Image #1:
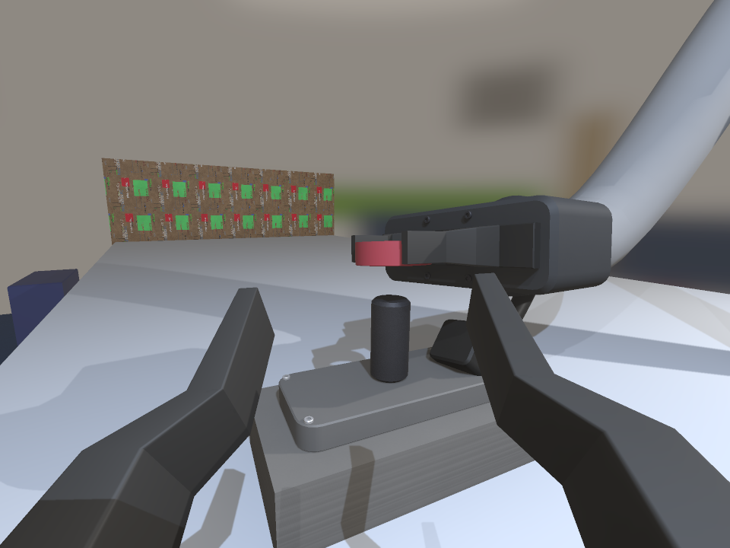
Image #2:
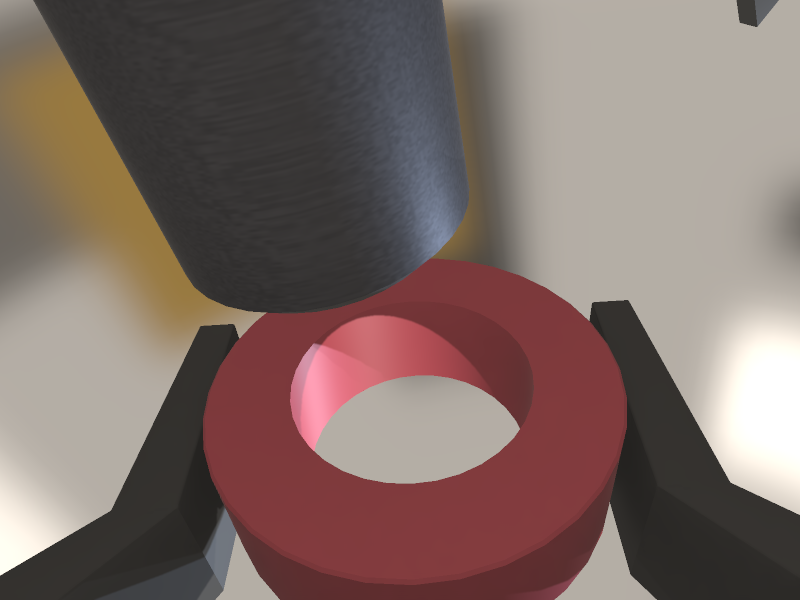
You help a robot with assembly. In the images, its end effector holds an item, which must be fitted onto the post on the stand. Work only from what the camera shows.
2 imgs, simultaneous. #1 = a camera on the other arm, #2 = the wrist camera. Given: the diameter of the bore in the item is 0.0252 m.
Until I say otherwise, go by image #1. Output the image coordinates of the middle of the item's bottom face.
(393, 264)
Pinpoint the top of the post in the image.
(391, 298)
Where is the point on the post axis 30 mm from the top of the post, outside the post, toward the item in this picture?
(392, 247)
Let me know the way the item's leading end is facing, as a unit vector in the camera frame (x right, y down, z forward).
[0.02, 1.00, 0.07]
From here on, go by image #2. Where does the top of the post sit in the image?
(330, 231)
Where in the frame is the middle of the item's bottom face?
(410, 379)
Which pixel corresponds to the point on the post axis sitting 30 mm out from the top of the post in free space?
(401, 443)
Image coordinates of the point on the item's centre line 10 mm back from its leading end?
(417, 439)
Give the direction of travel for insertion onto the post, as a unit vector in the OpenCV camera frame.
[-0.19, -0.73, -0.66]
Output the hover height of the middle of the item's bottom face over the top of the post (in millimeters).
20.7 mm
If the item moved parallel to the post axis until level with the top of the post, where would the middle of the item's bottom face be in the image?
(364, 216)
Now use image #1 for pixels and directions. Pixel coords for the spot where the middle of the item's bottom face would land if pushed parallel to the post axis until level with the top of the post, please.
(392, 299)
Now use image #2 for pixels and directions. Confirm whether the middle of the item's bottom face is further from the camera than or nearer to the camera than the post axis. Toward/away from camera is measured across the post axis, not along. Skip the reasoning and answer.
Further
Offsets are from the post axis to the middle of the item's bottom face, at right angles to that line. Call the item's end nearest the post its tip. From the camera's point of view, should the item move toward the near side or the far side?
Toward the near side.
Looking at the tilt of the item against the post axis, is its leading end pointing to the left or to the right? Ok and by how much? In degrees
Right, 6.7°
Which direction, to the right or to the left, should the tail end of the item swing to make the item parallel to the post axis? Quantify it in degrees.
Right, 6.7°
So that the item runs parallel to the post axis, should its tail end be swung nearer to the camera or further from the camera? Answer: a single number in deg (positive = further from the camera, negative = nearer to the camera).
0.9
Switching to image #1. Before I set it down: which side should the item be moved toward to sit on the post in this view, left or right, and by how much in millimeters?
Left, 0.8 millimeters
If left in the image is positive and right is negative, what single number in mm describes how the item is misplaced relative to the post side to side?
-0.8 mm
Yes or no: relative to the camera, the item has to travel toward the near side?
No
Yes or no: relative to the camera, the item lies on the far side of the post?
No
